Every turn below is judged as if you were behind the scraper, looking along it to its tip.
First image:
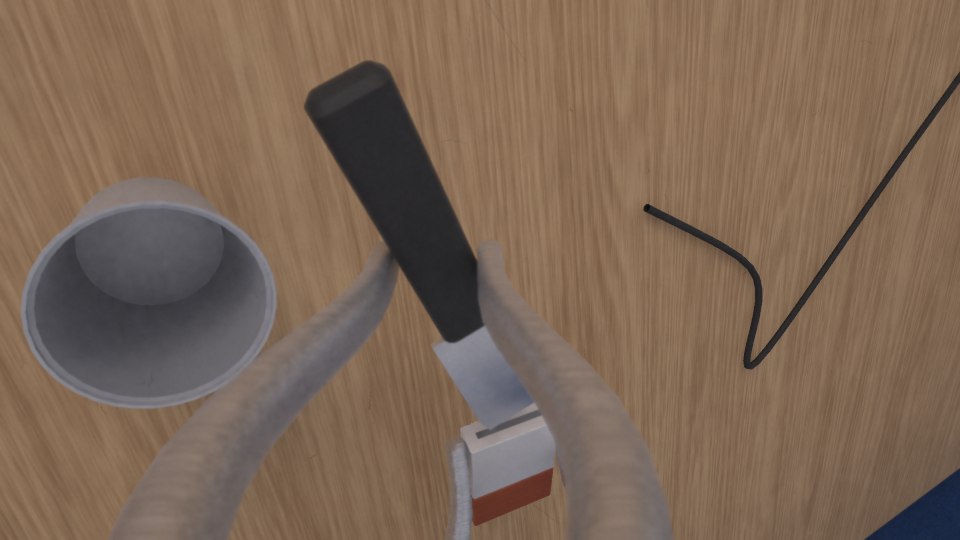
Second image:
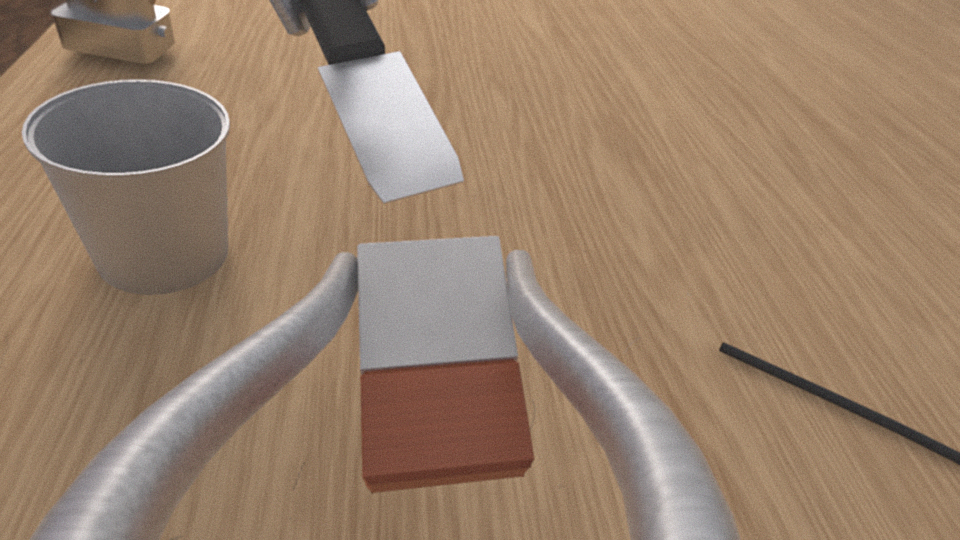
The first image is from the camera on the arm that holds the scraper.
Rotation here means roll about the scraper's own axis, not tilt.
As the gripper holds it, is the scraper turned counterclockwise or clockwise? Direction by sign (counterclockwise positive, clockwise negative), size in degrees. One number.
+26
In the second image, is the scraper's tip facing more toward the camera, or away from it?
toward
